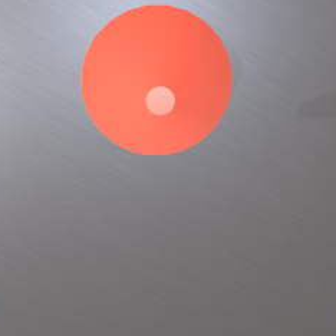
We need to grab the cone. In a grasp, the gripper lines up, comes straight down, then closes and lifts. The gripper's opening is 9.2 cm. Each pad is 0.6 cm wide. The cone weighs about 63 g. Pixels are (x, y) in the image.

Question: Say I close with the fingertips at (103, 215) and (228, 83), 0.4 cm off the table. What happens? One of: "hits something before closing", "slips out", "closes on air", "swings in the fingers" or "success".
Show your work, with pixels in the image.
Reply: Way in: a finger hits the cone at (224, 80).
Answer: hits something before closing
